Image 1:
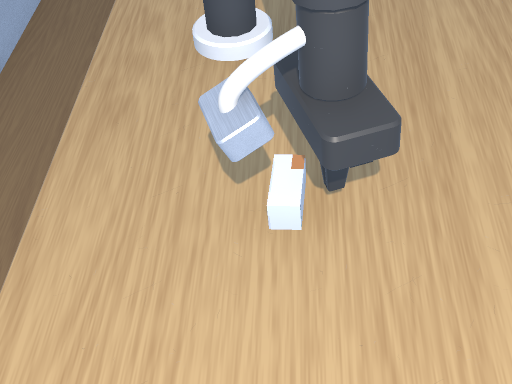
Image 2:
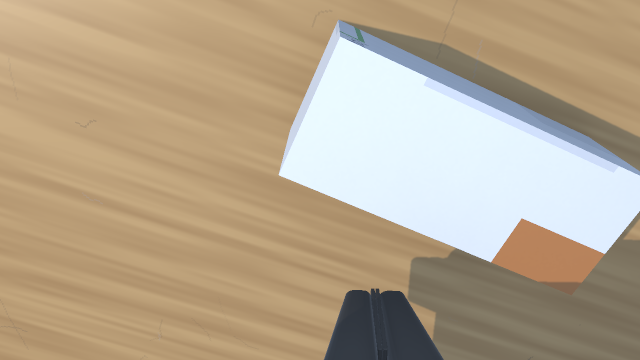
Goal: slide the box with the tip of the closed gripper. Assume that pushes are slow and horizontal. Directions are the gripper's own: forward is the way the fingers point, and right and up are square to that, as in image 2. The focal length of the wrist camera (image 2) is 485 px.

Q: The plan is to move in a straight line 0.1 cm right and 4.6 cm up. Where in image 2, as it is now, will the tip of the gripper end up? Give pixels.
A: [388, 113]

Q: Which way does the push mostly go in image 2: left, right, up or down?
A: up

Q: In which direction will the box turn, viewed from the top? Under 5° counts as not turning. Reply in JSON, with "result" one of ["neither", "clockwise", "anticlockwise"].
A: {"result": "clockwise"}

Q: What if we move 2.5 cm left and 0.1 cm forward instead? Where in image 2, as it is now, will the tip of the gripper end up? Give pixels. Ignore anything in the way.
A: [263, 310]
